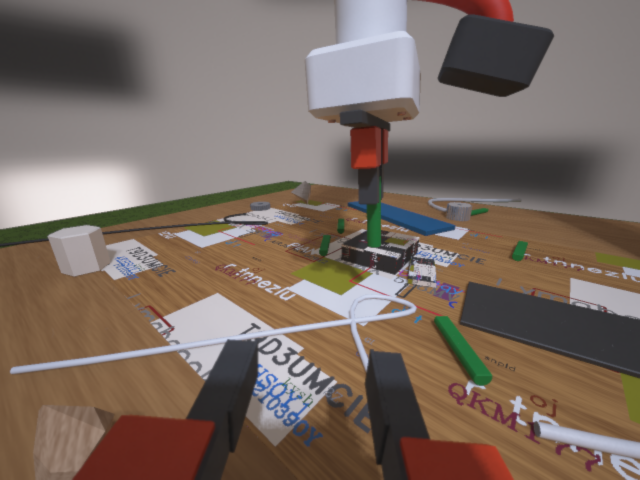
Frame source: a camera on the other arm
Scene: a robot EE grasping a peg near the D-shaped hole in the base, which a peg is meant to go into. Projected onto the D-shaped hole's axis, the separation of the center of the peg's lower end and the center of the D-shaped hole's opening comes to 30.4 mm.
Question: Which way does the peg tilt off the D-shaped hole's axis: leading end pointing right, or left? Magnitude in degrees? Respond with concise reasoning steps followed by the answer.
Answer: Leading end at [374, 245]
20 mm back along its center line: [373, 220]
If it were straight, that would be at [376, 219]
The difference has a component of 2.0 px left
At about 1.42 px/mm, that's 2.0 / 1.42 = 1.4 mm
Its upper end leans asin(1.4 / 20) = 4° that way, so its leading end points right
Answer: right, 4 degrees
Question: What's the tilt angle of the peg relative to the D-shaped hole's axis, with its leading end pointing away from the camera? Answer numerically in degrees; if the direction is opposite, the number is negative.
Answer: 6
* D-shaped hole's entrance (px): [372, 246]
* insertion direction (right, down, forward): [0.00, 0.94, 0.35]
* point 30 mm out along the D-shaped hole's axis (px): [374, 218]
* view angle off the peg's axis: 63 degrees
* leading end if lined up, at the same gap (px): [374, 217]
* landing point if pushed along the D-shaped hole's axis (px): [371, 281]
